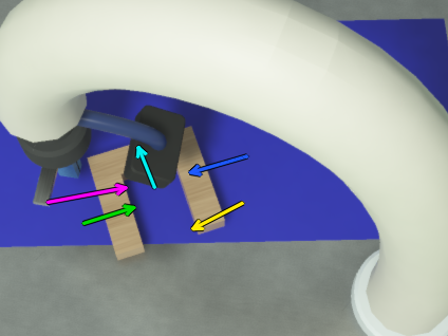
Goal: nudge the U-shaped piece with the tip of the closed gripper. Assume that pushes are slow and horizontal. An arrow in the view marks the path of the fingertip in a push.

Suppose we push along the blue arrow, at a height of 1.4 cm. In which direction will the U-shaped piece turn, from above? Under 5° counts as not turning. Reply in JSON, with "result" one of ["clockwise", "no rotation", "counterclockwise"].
{"result": "no rotation"}

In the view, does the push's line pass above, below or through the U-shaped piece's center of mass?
Through it

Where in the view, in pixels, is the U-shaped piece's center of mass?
(153, 184)

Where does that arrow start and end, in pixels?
From (246, 156) to (190, 172)
